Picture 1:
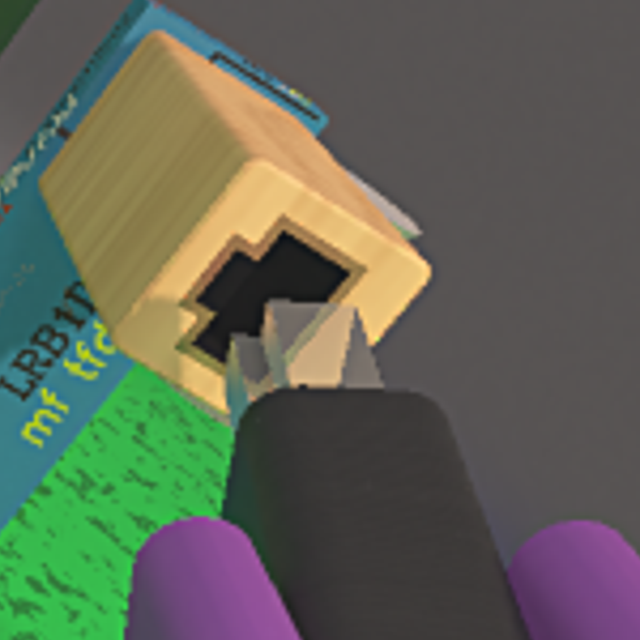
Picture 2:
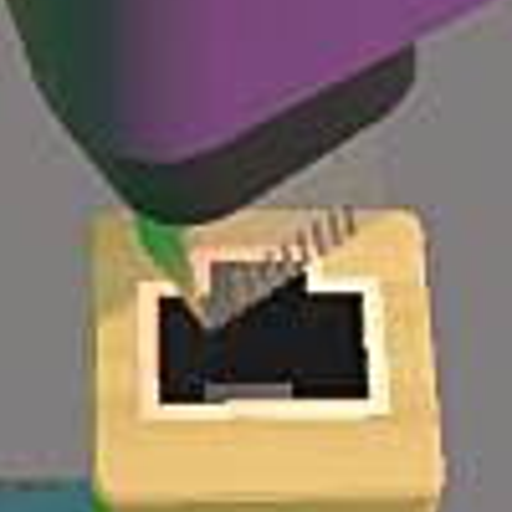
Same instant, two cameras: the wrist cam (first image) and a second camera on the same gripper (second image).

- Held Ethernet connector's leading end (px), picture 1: (298, 364)
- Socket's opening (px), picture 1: (270, 308)
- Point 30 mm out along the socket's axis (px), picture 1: (382, 476)
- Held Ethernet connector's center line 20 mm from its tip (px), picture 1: (342, 518)
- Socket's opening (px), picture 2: (262, 347)
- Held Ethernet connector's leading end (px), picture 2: (265, 234)
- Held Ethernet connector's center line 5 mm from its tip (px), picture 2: (253, 184)
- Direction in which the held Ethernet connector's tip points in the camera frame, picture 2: [0.10, 0.46, 0.88]
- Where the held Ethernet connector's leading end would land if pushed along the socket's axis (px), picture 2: (256, 337)
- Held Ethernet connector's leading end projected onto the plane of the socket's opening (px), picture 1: (261, 307)
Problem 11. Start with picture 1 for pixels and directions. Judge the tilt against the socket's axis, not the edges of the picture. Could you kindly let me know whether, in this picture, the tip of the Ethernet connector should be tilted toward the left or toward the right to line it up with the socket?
The tip should be tilted toward the left.
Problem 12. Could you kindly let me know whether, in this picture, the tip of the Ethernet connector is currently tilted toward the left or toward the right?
The tip is tilted toward the right.
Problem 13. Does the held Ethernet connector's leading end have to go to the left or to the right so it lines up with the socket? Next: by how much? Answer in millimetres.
Right, 1 mm
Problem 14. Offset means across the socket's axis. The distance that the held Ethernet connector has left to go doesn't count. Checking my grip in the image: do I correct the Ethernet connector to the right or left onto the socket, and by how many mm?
Right, 1 mm
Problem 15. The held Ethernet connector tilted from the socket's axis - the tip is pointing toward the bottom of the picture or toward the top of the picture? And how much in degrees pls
Up, 8°
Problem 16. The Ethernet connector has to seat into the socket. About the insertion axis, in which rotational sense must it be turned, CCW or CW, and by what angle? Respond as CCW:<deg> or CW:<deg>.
CW:31
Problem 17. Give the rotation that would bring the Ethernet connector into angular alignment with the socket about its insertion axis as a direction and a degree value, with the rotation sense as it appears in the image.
clockwise 31 deg
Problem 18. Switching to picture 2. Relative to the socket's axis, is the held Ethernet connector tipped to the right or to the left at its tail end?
Left
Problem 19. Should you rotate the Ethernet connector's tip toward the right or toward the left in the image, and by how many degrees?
Toward the left, 10°
